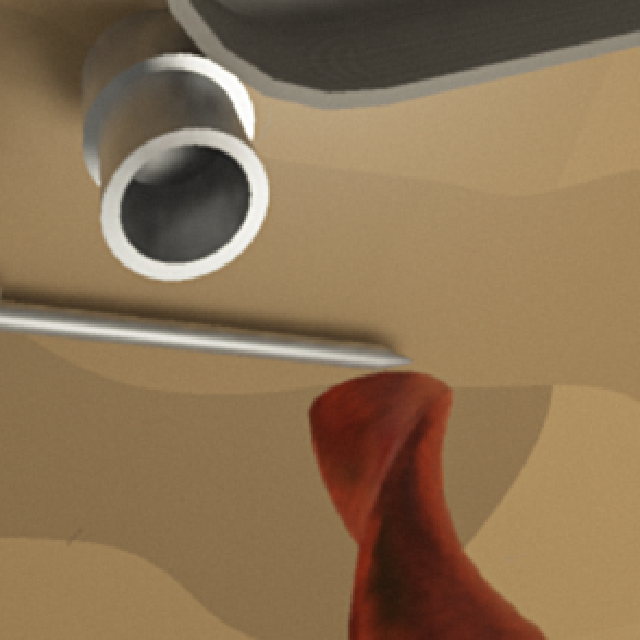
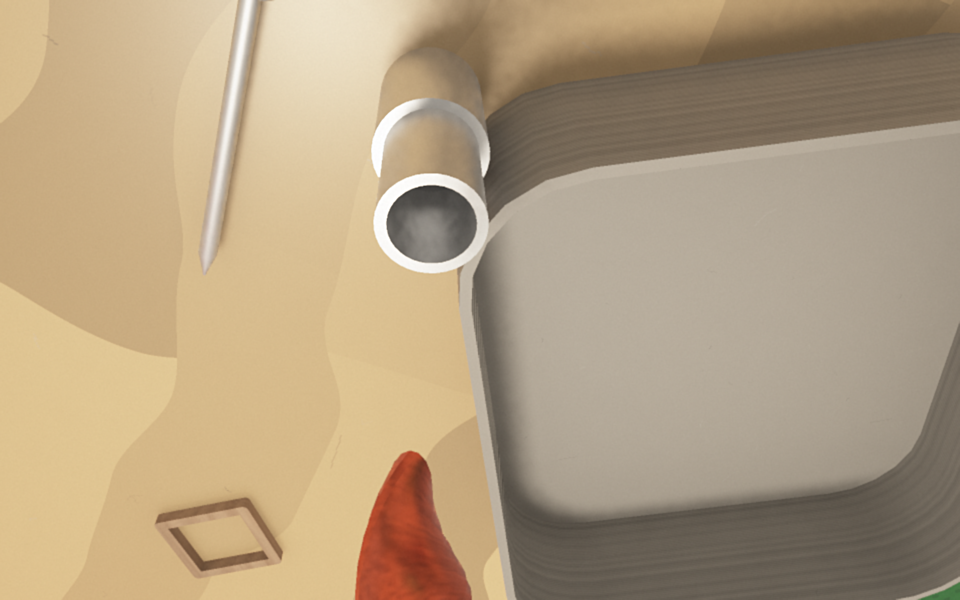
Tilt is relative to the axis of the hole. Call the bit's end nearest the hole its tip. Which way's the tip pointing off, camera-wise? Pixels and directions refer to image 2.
Away from the camera.

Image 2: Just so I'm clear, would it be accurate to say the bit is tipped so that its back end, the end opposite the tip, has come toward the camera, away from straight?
Yes

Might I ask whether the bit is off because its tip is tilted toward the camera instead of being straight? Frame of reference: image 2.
No

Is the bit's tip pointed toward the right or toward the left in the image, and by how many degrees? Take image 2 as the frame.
Toward the left, 2°

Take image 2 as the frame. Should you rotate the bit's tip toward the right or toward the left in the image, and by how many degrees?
Toward the right, 2°

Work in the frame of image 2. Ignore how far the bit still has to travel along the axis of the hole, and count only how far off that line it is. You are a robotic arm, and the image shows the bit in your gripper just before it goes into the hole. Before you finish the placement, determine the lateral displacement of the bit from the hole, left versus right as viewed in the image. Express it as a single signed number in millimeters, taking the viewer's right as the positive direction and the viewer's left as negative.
-2.7 mm

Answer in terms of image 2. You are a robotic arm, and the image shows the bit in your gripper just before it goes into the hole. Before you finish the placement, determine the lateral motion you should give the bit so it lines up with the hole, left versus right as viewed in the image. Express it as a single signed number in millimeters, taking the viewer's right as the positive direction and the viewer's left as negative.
+2.7 mm

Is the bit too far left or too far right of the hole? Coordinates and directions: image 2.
left

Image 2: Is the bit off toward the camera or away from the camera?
away from the camera

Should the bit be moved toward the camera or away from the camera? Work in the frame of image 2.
toward the camera
